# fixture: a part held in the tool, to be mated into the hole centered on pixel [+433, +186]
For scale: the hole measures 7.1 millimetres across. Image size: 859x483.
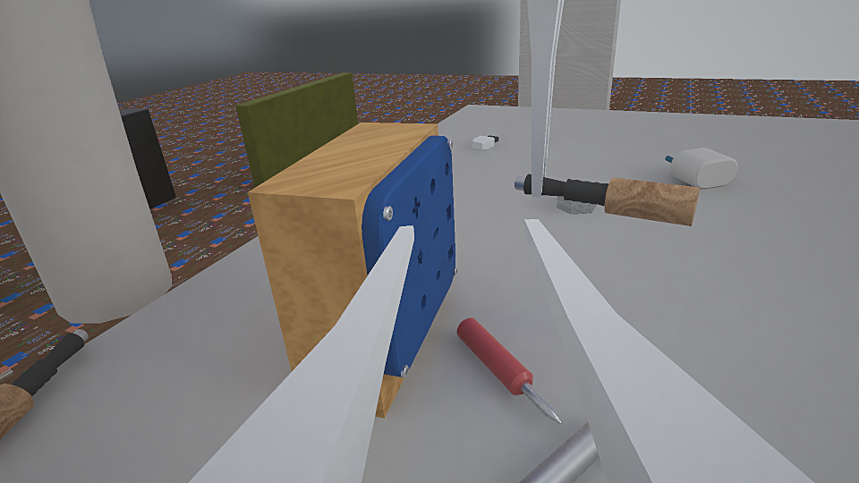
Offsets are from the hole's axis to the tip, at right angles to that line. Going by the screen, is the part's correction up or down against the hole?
The correction is down on the screen.

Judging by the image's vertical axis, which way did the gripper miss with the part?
Up

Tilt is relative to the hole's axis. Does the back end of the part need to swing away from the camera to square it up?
Yes

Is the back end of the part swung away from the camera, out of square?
No

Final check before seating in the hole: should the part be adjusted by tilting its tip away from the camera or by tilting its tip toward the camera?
It should be adjusted by tilting its tip 12.9° toward the camera.

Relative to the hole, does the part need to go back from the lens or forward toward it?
Forward toward the lens, 37.5 mm.

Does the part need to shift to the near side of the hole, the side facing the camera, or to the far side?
near

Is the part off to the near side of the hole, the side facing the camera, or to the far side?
far

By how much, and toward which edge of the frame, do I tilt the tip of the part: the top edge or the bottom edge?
4.5° toward the bottom edge
